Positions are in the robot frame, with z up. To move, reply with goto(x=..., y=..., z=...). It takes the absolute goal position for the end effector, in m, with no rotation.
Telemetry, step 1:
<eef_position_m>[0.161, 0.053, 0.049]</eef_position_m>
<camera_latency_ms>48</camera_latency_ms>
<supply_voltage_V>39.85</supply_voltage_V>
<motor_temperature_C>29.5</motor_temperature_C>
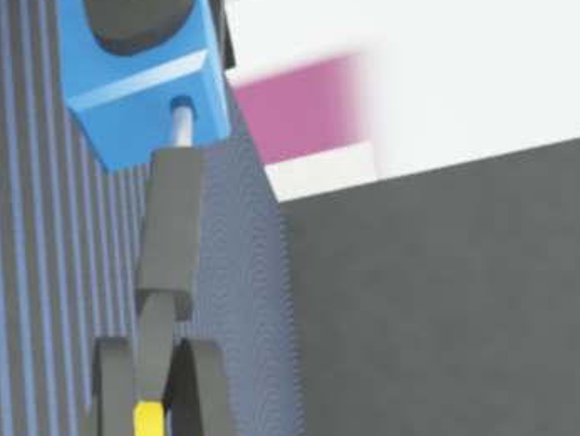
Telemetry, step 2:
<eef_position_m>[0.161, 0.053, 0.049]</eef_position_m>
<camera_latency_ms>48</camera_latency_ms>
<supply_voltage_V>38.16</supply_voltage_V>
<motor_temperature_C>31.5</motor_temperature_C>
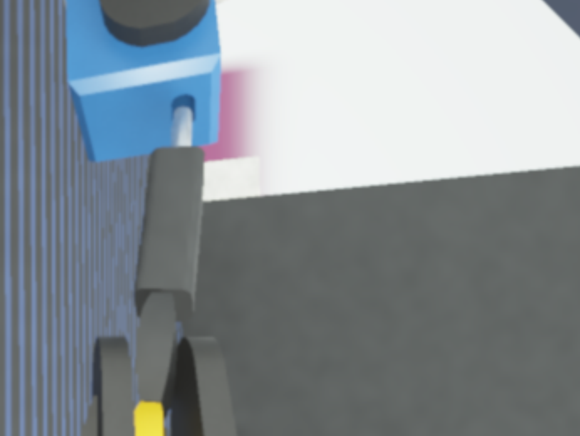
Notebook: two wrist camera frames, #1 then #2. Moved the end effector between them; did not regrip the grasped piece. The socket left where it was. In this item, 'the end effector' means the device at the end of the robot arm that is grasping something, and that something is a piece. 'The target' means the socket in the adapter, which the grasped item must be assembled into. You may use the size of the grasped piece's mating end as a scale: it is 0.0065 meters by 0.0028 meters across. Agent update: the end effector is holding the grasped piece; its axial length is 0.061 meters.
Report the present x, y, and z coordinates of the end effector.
[0.161, 0.053, 0.049]

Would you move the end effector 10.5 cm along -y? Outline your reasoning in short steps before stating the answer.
Now at [0.161, 0.053, 0.049]
Move by [0.000, -0.105, 0.000]
x: 0.161 + 0.000 = 0.161
y: 0.053 - 0.105 = -0.052
z: 0.049 + 0.000 = 0.049
=> goto(x=0.161, y=-0.052, z=0.049)
